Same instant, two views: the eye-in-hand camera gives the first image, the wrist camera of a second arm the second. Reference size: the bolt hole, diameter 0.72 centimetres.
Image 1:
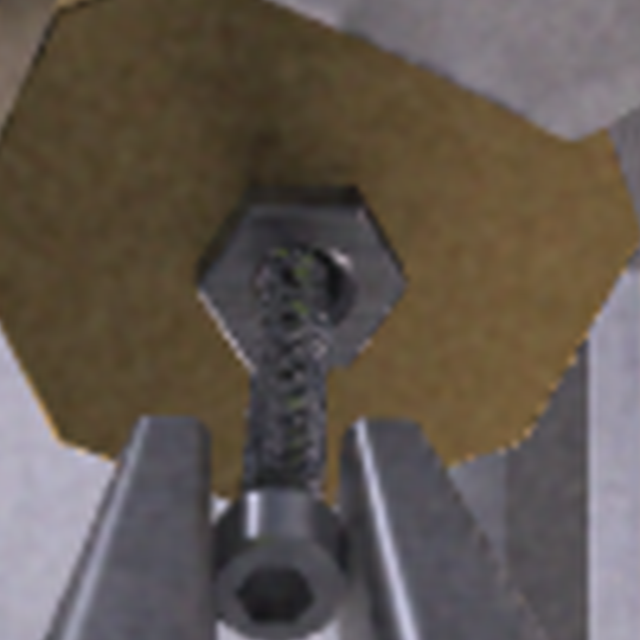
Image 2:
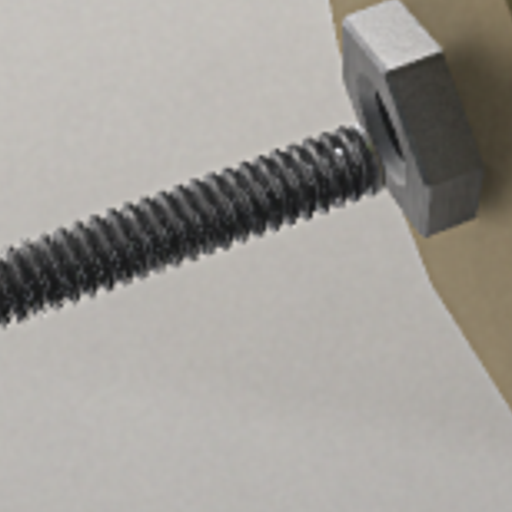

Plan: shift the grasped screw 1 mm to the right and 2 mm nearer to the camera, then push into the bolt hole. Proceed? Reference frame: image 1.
No. That move goes the wrong way. Tilt the grasped screw's tail end 4.7 degrees to the right, pivoting on its leading end. Shift the grasped screw 1 mm to the right and 2 mm further from the camera. Then push it straight in.
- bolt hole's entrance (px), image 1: [302, 290]
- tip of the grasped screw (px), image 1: [294, 279]
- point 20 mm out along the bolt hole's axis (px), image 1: [318, 417]
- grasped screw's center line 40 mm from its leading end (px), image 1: [278, 551]
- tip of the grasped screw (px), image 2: [369, 156]
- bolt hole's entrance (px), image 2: [381, 129]
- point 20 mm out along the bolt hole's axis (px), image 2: [134, 223]
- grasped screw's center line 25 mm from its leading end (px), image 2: [54, 270]
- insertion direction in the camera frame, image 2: [0.92, -0.35, 0.17]
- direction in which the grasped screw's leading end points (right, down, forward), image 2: [0.91, -0.32, 0.25]
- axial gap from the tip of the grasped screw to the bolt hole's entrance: 2 mm
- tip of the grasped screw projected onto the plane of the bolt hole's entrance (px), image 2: [393, 147]
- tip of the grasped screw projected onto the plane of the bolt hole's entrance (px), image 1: [293, 268]

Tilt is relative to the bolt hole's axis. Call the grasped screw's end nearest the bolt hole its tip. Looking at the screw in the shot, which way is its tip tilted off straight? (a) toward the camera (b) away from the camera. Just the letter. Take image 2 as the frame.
b

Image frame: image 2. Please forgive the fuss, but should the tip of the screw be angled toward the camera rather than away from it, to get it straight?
Yes
